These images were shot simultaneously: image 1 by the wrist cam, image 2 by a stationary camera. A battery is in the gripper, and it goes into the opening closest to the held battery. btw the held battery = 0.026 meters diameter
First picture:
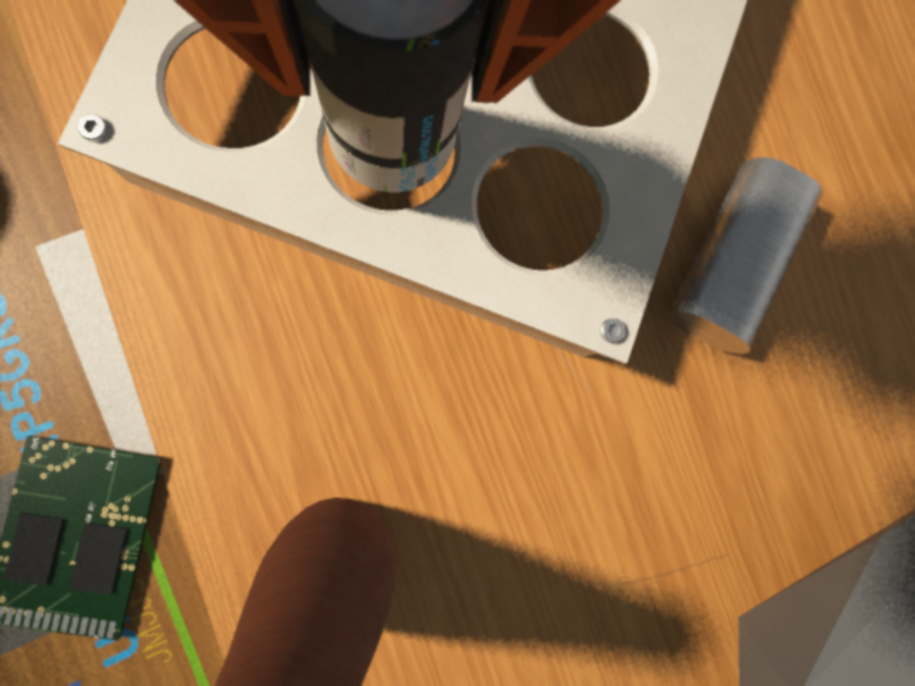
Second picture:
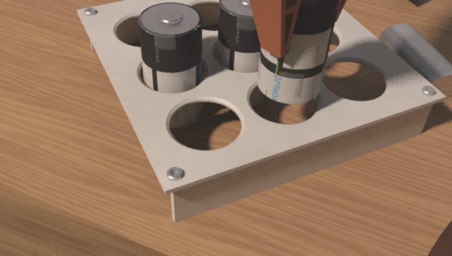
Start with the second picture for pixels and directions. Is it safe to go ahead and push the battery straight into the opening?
Yes. It's lined up and straight, so guide it straight in.
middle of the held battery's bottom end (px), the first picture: [392, 131]
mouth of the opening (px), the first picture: [389, 144]
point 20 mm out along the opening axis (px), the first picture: [388, 99]
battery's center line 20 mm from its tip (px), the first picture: [392, 79]
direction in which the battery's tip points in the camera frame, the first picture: [-0.11, 0.10, 0.99]
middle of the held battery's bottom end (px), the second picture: [288, 83]
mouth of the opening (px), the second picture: [283, 98]
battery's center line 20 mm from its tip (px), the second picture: [295, 42]
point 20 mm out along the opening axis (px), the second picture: [289, 60]
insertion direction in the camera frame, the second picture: [-0.04, 0.72, 0.70]
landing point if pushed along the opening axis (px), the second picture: [286, 98]
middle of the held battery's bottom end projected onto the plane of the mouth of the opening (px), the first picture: [392, 148]
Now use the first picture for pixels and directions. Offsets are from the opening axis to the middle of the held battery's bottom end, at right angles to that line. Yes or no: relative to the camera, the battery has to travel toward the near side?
No
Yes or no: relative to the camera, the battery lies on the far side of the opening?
No
